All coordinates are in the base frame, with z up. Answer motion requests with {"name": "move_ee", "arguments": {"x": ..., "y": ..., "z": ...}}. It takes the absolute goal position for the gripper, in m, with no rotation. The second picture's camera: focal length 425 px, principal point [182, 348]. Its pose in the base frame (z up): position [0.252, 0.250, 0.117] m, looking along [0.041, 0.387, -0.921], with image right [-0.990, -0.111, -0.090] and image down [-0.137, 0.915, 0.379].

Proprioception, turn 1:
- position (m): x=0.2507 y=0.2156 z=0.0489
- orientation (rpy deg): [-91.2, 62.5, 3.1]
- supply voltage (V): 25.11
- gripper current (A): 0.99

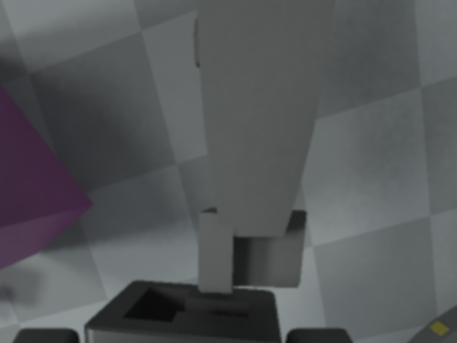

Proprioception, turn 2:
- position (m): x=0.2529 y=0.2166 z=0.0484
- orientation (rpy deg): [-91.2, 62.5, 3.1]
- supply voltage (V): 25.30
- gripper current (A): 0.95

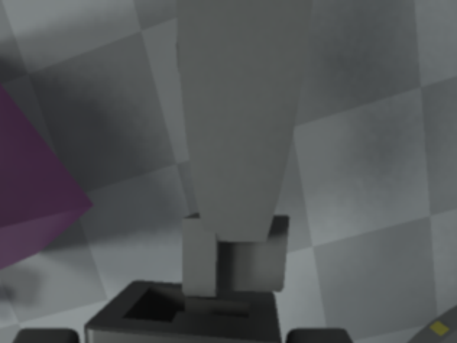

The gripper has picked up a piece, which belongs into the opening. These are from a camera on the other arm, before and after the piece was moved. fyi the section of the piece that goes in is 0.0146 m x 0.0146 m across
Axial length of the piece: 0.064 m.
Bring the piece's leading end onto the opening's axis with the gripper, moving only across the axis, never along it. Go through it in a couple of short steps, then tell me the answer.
Now at x=0.2529 y=0.2166 z=0.0484
Move by x=0.0063 y=0.0005 z=0.0062
x: 0.2529 + 0.0063 = 0.2592
y: 0.2166 + 0.0005 = 0.2171
z: 0.0484 + 0.0062 = 0.0546
Answer: {"name": "move_ee", "arguments": {"x": 0.2592, "y": 0.2171, "z": 0.0546}}
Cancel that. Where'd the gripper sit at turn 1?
x=0.2507 y=0.2156 z=0.0489
